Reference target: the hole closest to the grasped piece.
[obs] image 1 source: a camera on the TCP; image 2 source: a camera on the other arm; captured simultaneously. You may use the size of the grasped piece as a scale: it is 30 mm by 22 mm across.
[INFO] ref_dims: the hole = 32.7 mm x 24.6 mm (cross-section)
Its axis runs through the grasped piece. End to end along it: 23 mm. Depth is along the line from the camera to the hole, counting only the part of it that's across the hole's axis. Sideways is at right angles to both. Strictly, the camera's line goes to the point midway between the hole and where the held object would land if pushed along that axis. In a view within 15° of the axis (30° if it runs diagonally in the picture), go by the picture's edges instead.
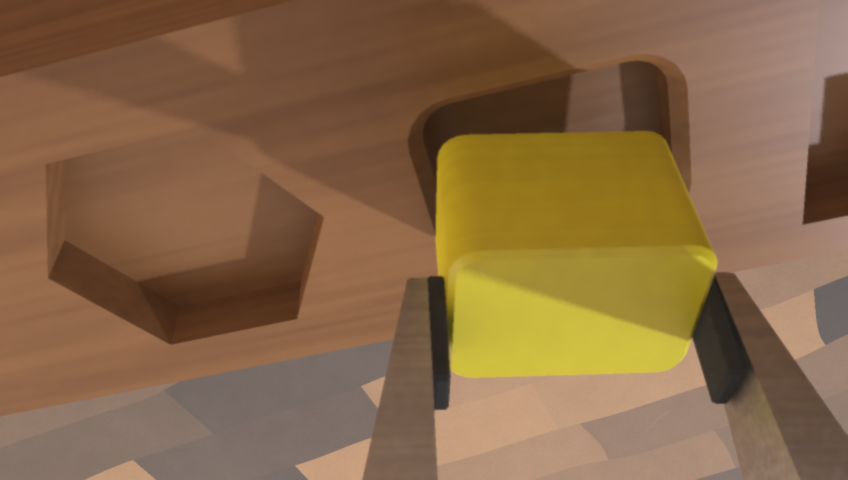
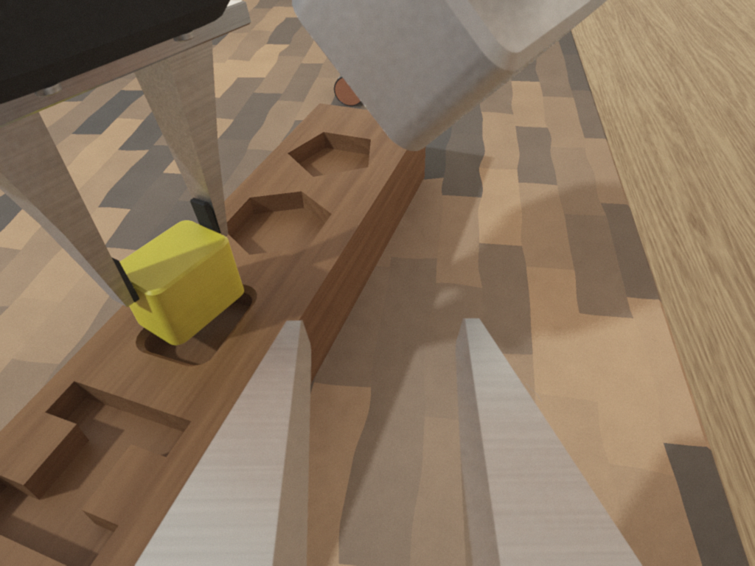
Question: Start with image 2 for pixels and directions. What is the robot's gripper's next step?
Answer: Turn the grasped piece 14.4° counterclockwise, as seen from its tail end. Shift the grasped piece 3 mm to the near side. Then guide it straight in.
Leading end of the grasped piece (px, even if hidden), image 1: [545, 195]
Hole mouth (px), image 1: [553, 166]
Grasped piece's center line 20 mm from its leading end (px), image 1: [571, 303]
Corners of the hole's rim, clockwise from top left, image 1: [414, 120], [670, 60], [678, 208], [456, 255]
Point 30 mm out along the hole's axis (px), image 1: [595, 329]
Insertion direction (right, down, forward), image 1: [-0.03, -0.66, 0.75]
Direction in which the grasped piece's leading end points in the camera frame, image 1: [-0.04, -0.68, 0.73]
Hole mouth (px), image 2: [198, 317]
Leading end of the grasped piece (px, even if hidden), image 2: [192, 306]
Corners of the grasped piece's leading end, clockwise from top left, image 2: [137, 321], [204, 270], [245, 291], [179, 347]
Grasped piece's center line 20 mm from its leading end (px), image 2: [173, 260]
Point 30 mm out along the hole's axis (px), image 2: [171, 246]
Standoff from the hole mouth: 2 mm
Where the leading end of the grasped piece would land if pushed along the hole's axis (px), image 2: [194, 311]
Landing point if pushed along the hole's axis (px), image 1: [543, 185]
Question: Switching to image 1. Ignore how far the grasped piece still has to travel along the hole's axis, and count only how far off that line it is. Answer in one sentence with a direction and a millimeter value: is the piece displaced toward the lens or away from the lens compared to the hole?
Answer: It is displaced 3 mm away from the lens.
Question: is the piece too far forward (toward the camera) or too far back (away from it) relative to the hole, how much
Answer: too far back, 3 mm
